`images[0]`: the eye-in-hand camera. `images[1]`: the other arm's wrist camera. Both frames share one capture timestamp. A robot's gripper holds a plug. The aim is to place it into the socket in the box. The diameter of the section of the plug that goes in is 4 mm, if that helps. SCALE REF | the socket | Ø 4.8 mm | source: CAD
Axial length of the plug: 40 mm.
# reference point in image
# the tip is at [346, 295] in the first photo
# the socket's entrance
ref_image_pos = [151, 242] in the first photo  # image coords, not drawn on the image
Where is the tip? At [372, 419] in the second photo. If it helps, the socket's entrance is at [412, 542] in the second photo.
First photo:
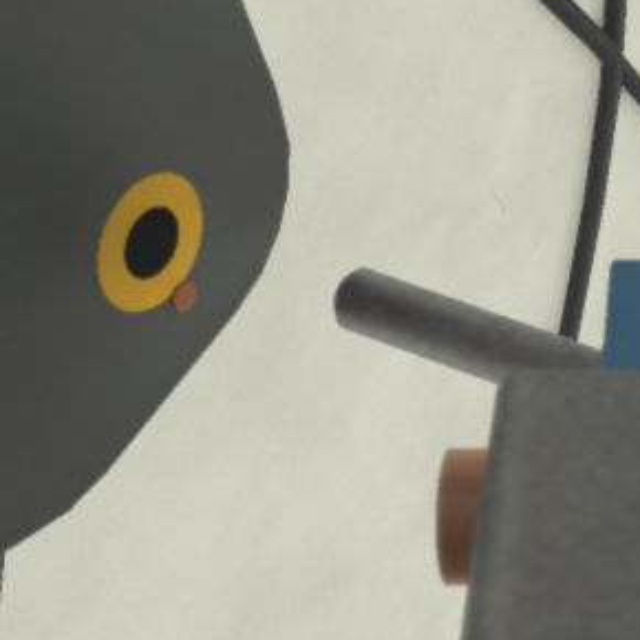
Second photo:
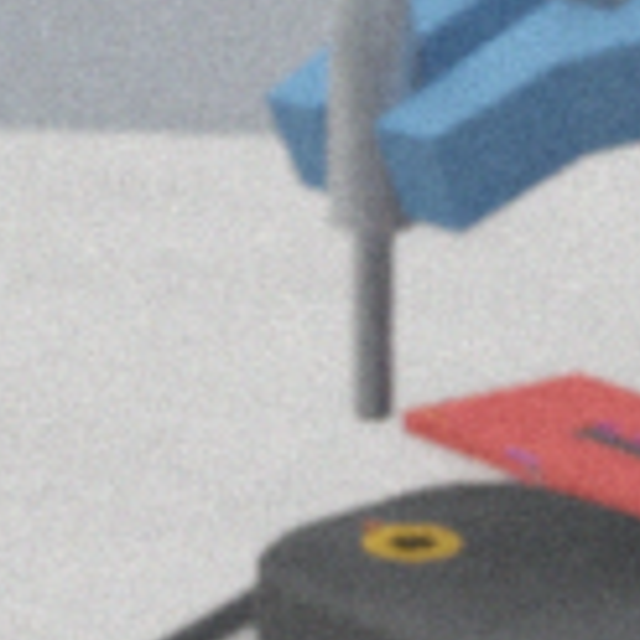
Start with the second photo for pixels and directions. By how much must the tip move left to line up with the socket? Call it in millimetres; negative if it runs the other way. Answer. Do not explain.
-3.7
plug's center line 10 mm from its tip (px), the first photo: [487, 345]
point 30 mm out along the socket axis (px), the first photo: [584, 399]
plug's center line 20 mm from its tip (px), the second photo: [373, 202]
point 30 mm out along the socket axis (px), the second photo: [417, 222]
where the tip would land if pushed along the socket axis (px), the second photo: [370, 542]
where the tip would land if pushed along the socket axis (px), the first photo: [192, 240]
